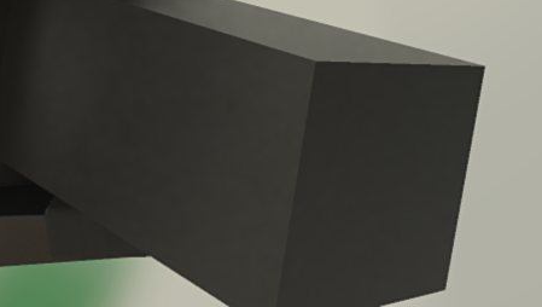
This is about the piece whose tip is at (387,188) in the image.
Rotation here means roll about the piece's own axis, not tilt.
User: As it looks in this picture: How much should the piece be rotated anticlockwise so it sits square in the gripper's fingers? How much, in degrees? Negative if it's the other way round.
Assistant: 14

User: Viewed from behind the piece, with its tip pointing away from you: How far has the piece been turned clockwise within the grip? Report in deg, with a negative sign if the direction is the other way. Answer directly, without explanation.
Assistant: -14

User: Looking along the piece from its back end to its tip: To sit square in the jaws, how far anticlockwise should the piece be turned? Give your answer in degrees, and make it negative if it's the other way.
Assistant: -14

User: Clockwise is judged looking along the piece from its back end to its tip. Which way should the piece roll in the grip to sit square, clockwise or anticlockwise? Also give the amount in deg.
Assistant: clockwise, 14 deg
